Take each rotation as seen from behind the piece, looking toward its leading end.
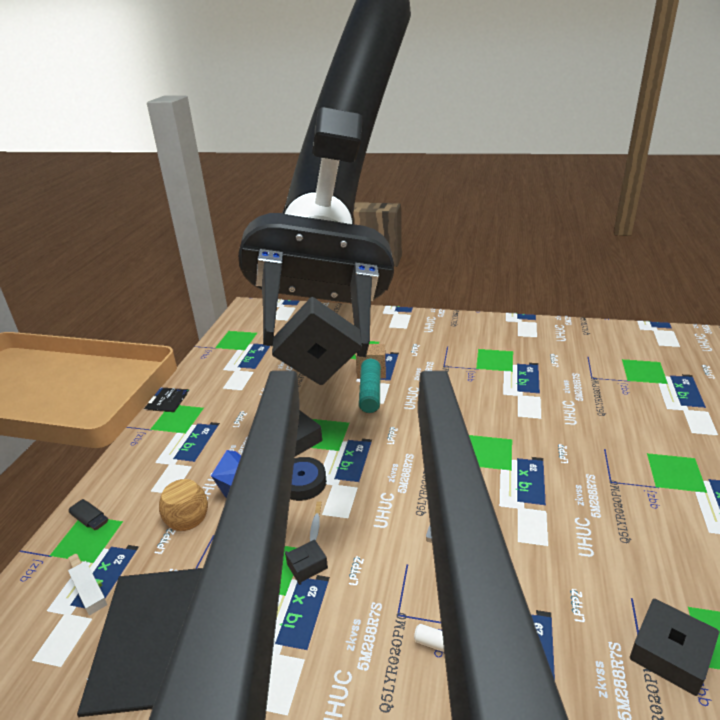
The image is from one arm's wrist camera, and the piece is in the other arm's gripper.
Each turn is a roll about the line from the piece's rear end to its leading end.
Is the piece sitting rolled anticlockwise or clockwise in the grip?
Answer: Anticlockwise

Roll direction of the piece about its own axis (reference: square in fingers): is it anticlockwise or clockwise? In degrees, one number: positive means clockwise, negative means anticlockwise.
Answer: -31
